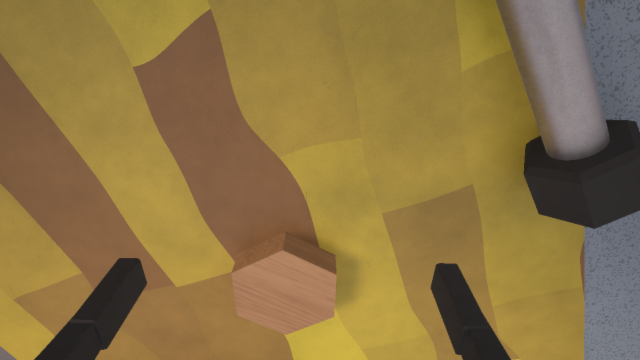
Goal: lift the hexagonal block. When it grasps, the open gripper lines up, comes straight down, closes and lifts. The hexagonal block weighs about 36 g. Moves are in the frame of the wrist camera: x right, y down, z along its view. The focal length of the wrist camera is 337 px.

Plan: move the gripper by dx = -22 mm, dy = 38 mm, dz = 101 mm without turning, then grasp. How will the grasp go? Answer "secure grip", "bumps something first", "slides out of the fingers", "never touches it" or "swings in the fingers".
secure grip

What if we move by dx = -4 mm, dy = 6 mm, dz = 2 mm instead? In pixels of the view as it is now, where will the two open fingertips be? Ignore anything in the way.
(134, 285) and (419, 290)

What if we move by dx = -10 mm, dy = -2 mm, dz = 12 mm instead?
(134, 259) and (398, 263)
